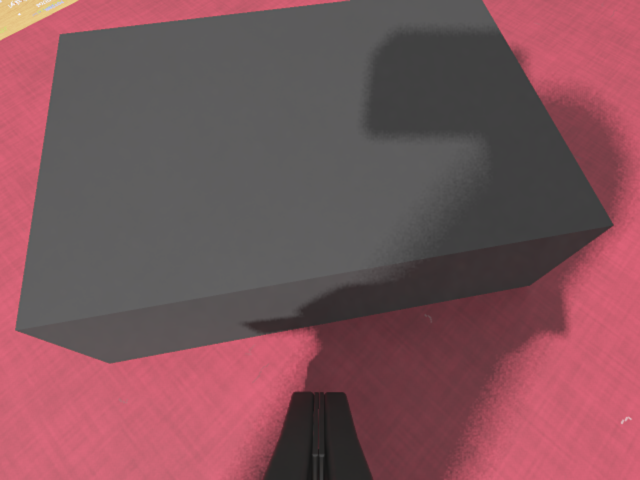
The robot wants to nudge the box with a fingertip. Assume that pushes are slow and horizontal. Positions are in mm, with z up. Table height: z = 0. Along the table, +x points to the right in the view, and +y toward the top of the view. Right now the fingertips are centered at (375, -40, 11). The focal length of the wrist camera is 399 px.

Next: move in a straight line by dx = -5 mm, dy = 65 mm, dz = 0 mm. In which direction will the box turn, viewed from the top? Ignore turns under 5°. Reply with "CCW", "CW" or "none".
none
